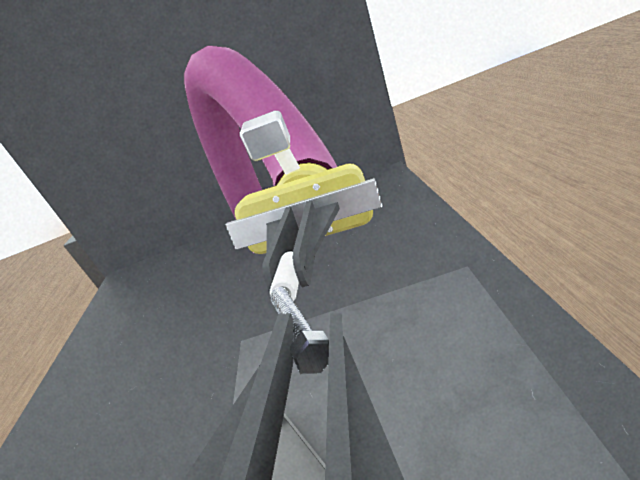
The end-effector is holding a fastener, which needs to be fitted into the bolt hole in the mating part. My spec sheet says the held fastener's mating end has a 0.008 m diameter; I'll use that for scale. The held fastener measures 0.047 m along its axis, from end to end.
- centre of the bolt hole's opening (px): x=283, y=293
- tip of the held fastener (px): x=278, y=295
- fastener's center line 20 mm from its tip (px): x=291, y=317
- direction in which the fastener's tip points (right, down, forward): [-0.34, -0.30, 0.89]
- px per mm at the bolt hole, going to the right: 2.1
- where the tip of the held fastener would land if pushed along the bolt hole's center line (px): x=284, y=274
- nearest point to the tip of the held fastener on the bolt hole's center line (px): x=277, y=316

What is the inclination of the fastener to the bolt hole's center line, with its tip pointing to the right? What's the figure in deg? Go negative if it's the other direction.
-21

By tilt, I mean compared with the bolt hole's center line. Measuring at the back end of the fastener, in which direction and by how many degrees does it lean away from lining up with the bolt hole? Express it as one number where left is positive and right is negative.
-21°

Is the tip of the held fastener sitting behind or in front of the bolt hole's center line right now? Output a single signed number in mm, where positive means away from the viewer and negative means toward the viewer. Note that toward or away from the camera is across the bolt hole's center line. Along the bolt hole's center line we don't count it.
-10.1

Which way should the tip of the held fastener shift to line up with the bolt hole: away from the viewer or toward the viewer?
away

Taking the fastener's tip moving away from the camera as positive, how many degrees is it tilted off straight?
7°

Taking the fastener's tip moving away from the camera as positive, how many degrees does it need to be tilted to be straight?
-7°
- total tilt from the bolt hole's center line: 22 degrees
